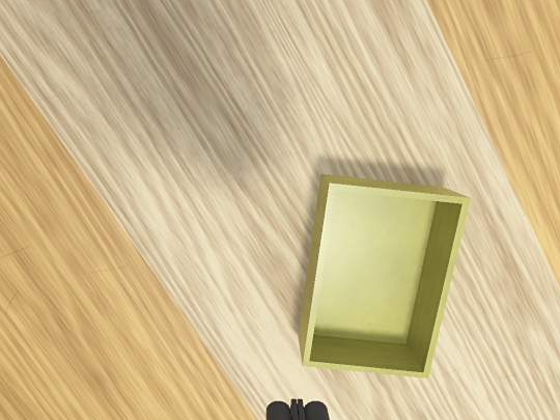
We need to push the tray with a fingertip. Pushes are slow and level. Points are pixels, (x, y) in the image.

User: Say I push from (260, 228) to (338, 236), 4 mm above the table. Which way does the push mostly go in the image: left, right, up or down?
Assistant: right

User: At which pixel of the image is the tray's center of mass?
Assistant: (372, 272)

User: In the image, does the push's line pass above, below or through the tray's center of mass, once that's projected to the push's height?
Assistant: Above it

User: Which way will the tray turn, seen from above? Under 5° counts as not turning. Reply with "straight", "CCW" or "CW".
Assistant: CW
